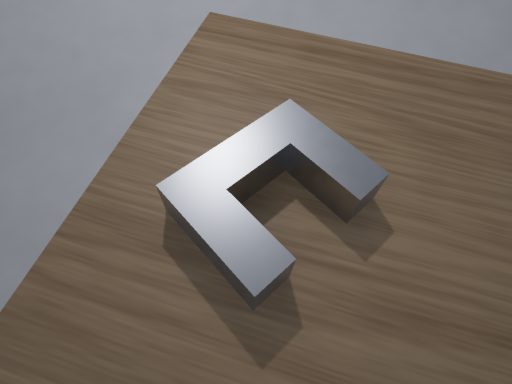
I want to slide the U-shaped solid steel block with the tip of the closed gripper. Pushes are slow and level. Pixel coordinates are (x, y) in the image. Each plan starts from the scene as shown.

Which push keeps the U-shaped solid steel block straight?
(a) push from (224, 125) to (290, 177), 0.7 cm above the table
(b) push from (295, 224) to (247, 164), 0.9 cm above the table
(b)

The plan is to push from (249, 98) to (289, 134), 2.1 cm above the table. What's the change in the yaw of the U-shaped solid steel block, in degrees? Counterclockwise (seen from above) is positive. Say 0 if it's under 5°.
-20

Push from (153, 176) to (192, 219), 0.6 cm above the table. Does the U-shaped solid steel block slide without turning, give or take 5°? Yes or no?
No

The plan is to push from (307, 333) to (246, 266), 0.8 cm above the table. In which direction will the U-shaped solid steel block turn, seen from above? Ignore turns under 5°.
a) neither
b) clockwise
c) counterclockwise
b

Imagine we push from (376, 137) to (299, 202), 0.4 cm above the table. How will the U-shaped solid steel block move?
It slides, and turns clockwise by about 20° (seen from above).

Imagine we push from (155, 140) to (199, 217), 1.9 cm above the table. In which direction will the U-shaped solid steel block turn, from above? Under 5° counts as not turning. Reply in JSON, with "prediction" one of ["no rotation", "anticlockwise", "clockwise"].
{"prediction": "anticlockwise"}

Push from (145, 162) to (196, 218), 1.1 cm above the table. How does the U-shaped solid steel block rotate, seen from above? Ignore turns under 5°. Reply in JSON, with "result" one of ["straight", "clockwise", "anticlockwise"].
{"result": "anticlockwise"}

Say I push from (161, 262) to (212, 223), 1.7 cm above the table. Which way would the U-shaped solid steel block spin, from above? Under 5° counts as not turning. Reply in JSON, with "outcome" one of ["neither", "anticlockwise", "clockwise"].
{"outcome": "neither"}

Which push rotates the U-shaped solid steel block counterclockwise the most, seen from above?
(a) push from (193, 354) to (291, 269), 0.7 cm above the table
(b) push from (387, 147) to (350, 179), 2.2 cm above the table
(a)
